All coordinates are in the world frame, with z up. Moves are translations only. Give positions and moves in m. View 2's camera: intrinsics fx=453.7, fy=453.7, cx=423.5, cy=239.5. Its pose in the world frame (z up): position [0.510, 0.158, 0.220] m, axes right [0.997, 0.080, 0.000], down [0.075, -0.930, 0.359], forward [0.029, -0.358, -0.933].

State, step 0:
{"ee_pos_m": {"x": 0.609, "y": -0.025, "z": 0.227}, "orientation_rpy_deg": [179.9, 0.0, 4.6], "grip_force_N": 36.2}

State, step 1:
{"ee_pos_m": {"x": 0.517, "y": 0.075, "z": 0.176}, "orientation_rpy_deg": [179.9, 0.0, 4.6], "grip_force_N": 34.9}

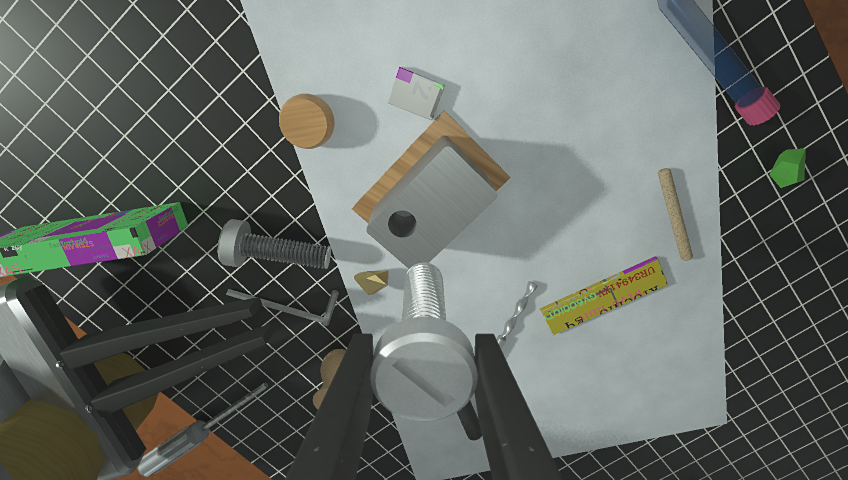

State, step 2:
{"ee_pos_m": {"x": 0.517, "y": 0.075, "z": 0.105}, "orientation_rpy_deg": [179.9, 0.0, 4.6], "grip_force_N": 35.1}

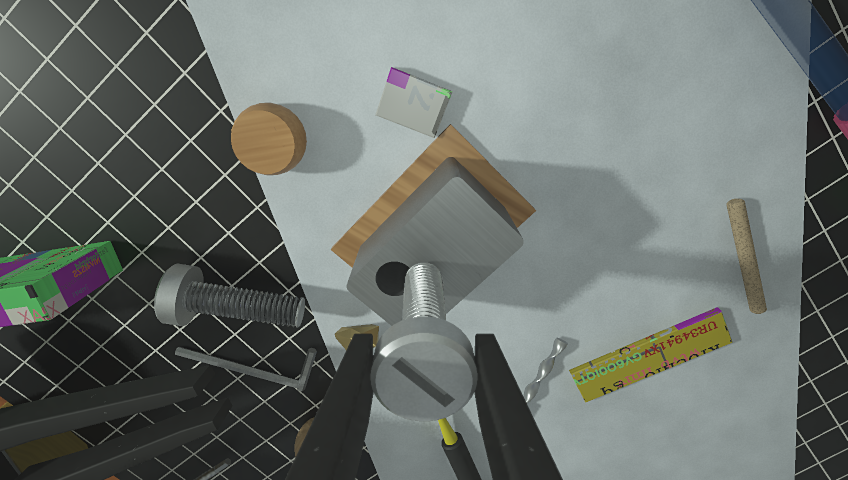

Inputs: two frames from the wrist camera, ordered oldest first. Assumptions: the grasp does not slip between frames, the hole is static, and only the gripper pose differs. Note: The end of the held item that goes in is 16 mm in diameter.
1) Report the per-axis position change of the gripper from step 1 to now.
{"x": 0.000, "y": 0.000, "z": -0.071}
